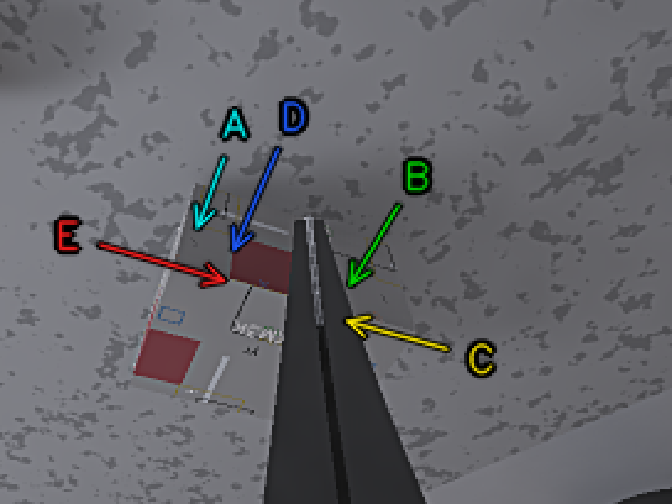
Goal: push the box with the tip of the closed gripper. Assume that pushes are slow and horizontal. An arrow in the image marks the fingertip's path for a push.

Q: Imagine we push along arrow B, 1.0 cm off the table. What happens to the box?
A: It slides, and turns clockwise by about 25° (seen from above).
